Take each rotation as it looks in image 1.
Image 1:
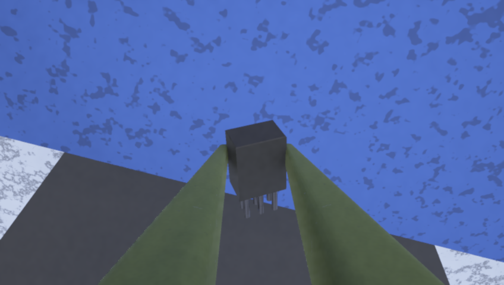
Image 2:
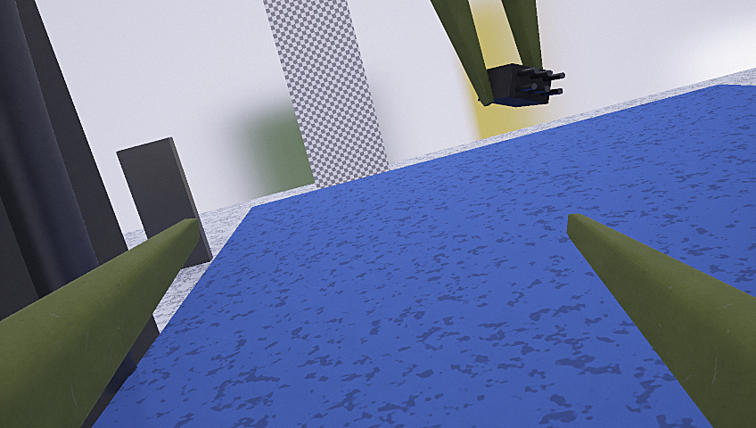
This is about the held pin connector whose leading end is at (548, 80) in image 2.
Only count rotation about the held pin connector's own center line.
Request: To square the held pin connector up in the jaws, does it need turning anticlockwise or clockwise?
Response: Clockwise
